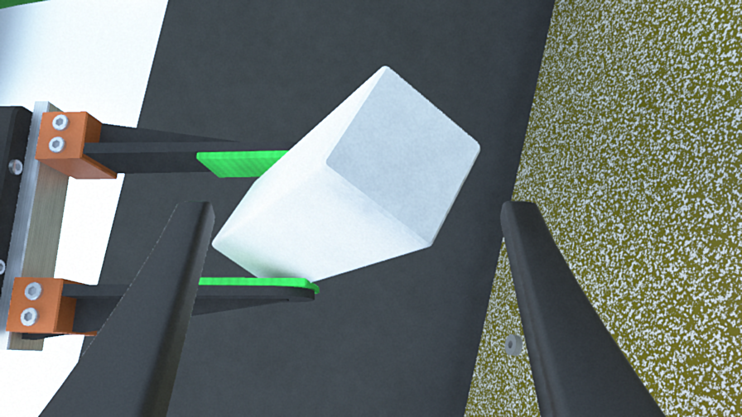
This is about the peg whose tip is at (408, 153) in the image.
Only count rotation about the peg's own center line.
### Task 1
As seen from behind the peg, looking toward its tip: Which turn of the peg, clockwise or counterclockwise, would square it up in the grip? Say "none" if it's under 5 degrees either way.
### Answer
Clockwise

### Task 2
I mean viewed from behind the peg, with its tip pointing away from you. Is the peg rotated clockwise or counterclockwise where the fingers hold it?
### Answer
Counterclockwise

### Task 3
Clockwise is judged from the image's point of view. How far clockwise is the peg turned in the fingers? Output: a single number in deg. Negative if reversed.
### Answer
+29
